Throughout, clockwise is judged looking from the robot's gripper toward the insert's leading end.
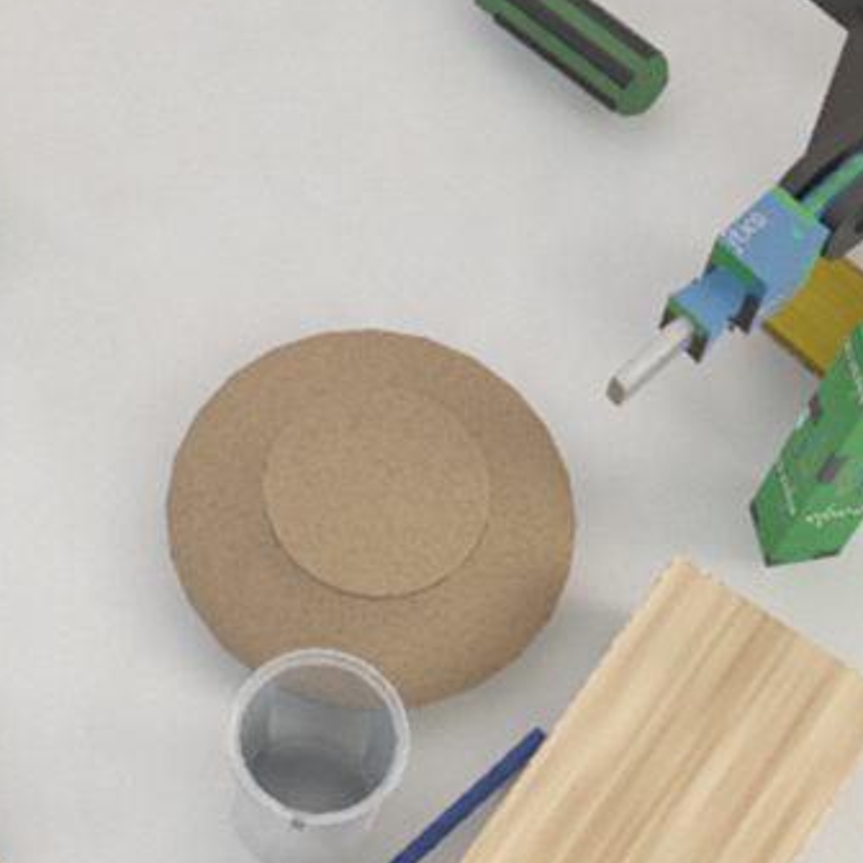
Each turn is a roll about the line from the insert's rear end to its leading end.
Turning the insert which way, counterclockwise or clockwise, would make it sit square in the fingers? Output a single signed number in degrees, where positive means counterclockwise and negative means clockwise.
-8
